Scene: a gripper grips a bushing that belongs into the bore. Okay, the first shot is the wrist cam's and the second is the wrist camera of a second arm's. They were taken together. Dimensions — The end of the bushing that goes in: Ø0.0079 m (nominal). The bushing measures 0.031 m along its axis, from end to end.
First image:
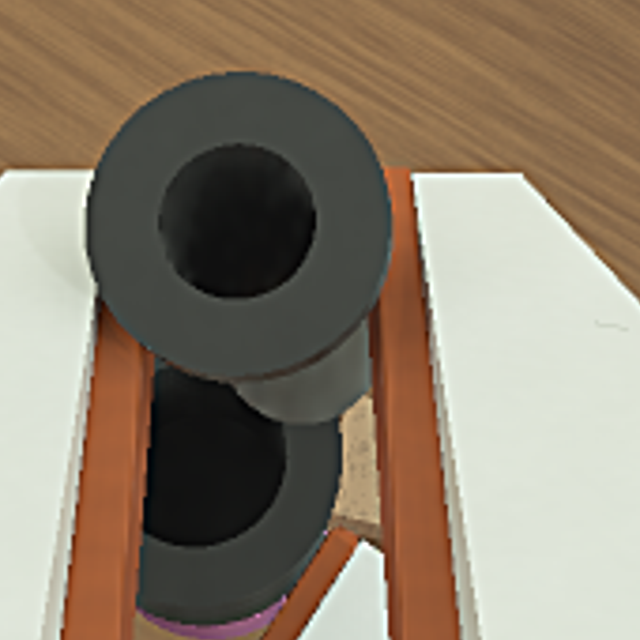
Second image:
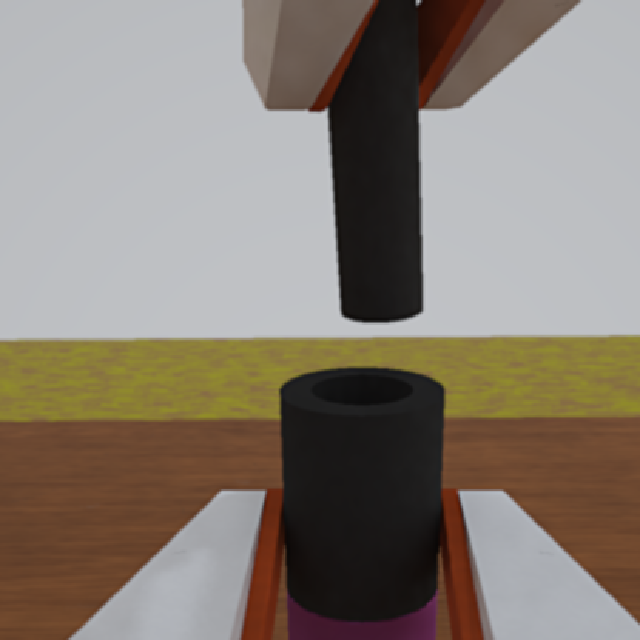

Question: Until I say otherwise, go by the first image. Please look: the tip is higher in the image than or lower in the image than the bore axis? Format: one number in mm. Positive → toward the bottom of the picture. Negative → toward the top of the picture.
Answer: -5

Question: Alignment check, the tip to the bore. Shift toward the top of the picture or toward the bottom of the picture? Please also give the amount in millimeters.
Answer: 5 mm down

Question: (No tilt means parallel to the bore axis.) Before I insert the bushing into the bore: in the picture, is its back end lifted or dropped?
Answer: Dropped

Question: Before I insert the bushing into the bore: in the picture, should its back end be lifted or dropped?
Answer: Lifted

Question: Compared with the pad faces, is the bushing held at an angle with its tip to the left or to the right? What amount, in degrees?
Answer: 5° right
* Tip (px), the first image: (302, 341)
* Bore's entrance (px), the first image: (194, 453)
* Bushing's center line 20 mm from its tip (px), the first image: (266, 274)
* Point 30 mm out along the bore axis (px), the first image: (170, 351)
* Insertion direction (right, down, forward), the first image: [0.00, 0.29, 0.96]
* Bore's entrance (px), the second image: (362, 389)
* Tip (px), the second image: (382, 310)
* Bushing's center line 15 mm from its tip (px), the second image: (374, 144)
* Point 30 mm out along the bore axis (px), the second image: (362, 18)
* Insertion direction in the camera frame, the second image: [0.01, 0.93, 0.38]
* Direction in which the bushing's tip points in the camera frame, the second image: [0.06, 0.89, 0.45]
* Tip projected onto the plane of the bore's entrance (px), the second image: (381, 368)
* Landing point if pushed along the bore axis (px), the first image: (300, 361)

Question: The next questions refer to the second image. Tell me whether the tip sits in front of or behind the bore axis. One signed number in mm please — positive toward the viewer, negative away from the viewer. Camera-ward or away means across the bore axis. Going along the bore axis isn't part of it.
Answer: -7

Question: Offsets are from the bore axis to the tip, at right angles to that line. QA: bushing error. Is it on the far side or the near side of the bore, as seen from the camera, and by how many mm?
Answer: Far side, 7 mm

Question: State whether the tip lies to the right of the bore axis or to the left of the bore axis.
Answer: Right

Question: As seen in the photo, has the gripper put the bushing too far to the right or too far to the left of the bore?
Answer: It has put it too far to the right.
